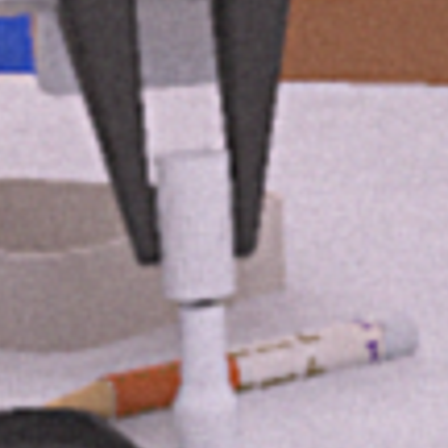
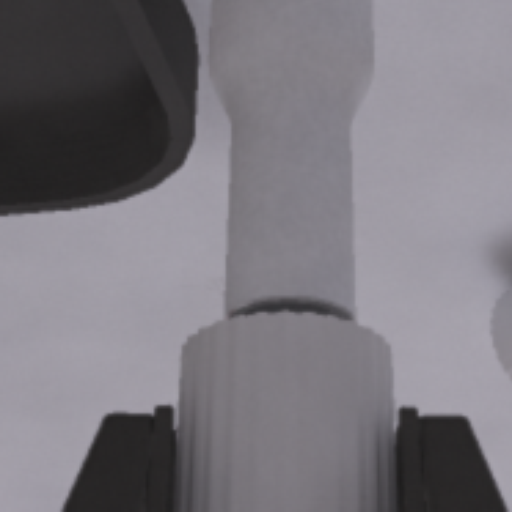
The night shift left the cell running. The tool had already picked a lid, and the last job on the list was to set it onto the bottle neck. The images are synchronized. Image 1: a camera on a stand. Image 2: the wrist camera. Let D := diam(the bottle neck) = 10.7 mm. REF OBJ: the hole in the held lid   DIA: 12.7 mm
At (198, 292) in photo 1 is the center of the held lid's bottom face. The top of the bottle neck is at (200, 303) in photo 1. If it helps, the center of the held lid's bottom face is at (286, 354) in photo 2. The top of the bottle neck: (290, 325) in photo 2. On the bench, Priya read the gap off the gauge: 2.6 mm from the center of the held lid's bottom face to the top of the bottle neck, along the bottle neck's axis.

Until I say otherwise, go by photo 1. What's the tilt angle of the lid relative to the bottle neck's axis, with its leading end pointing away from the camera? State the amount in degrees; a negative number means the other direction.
0

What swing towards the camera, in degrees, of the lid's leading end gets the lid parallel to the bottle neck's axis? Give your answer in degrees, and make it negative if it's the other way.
0
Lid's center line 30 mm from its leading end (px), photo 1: (191, 162)
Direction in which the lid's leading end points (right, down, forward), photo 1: [0.07, 0.96, 0.26]
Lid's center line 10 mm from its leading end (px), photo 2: (285, 486)
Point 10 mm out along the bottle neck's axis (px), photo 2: (289, 453)
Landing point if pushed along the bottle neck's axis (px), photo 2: (286, 323)
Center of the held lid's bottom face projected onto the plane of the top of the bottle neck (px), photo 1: (199, 303)

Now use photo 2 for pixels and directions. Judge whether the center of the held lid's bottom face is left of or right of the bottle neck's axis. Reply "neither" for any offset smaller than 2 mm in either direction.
neither
